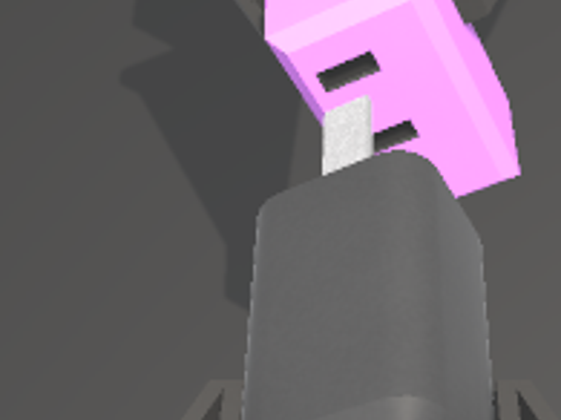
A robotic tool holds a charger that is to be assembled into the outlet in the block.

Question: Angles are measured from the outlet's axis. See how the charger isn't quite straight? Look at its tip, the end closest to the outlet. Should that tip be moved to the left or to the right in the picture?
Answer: Left
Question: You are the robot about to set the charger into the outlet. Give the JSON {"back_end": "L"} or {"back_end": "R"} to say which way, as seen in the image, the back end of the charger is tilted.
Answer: {"back_end": "L"}
